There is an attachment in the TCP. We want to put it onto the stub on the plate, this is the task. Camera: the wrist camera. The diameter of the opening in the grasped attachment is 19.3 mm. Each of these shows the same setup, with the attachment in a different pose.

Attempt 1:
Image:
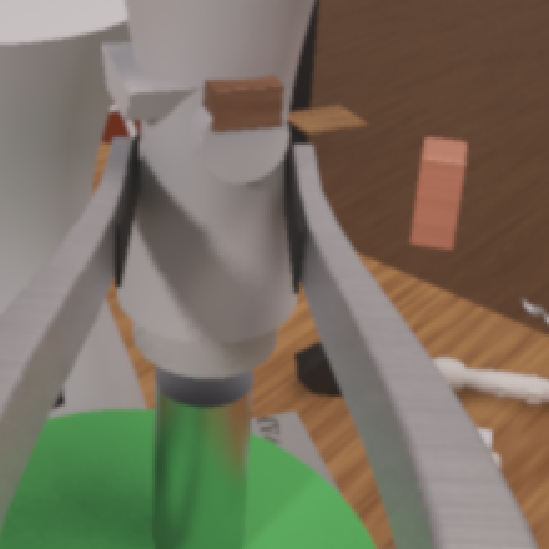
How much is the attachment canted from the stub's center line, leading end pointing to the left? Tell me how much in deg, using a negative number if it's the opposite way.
0

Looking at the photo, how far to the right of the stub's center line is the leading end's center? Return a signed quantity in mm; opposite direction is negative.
0.0

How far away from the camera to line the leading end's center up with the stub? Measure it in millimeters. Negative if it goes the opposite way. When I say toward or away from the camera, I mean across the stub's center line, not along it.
0.0
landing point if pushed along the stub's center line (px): (204, 375)

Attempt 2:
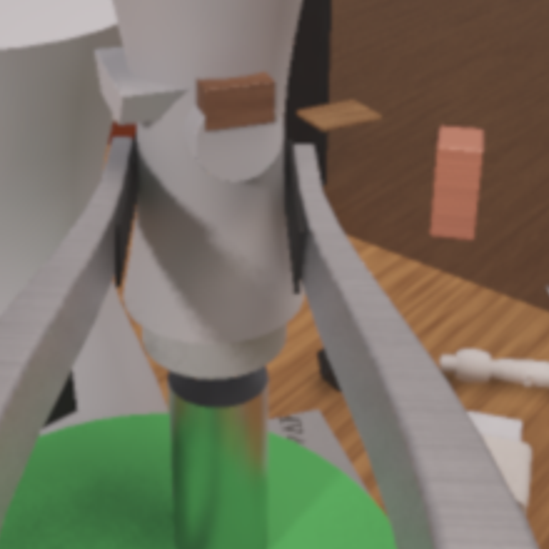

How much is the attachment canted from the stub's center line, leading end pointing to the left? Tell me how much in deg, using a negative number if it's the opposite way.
0

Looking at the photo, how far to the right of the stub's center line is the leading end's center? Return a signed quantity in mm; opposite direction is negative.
-0.5

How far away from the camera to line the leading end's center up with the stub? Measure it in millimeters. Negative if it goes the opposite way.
-3.0
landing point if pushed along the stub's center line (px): (215, 365)

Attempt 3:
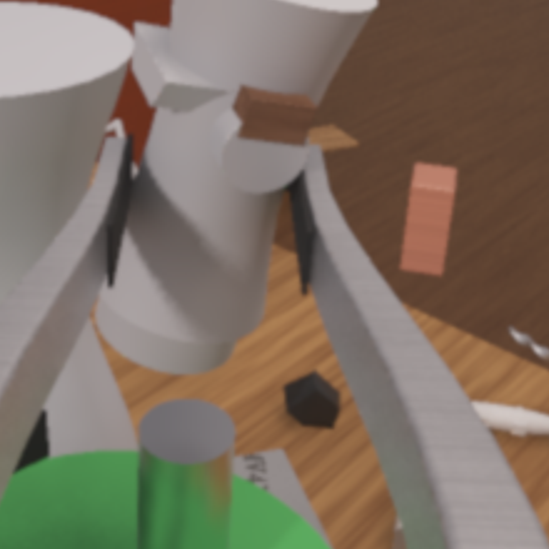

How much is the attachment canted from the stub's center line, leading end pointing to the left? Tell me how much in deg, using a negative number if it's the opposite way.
+14

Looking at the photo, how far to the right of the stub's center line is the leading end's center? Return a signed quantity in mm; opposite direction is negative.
-4.3

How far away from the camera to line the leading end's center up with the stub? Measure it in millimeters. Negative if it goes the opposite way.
-1.8
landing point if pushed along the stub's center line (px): (163, 422)

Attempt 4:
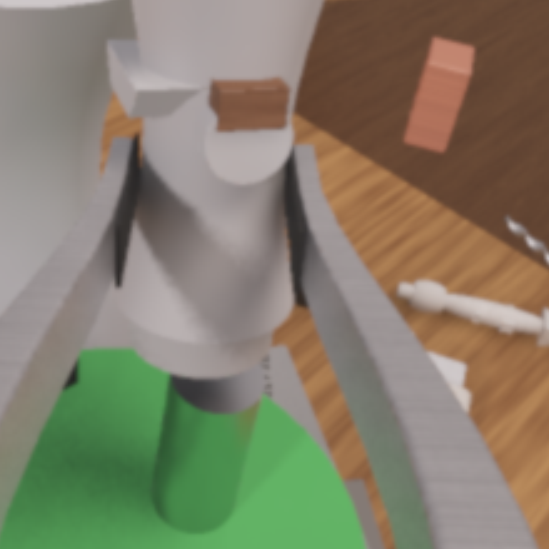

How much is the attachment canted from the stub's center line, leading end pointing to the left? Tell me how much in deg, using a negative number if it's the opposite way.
-5

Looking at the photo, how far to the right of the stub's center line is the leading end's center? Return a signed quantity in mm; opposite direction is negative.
-4.5

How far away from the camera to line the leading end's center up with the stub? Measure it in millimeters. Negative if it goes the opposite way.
+2.3
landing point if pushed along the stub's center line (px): (192, 379)

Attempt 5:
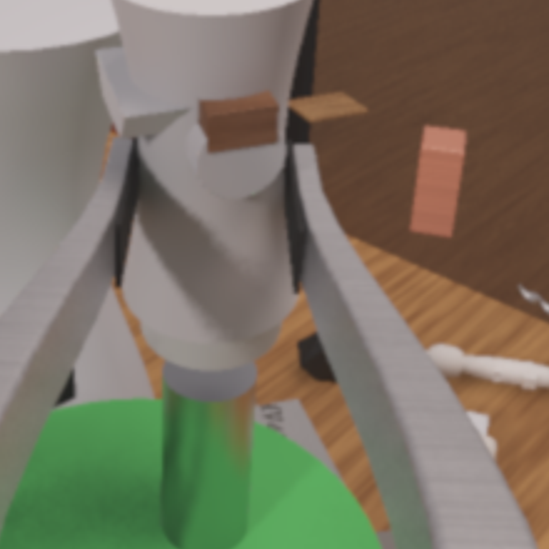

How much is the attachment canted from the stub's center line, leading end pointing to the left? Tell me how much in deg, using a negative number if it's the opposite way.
-1

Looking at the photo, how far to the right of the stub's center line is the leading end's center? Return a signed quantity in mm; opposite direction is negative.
0.0

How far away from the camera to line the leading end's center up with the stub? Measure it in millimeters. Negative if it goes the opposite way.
+2.8
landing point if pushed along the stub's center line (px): (209, 380)

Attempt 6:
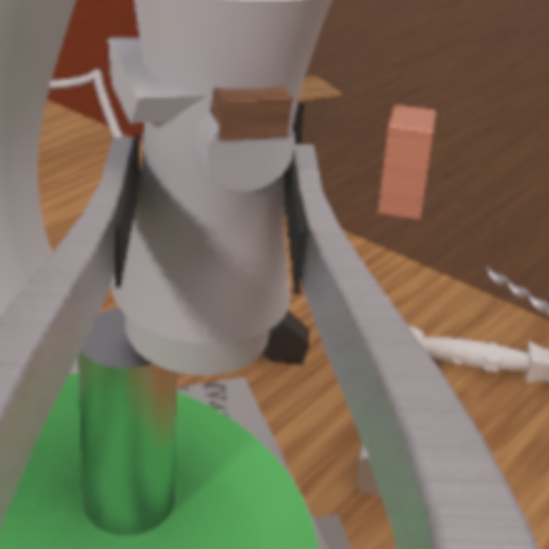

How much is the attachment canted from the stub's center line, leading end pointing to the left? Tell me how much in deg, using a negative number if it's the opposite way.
+3

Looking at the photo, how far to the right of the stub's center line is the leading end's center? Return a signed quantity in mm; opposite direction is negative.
+12.2

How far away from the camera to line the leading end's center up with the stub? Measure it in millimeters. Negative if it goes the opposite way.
-1.0
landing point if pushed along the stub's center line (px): (196, 333)
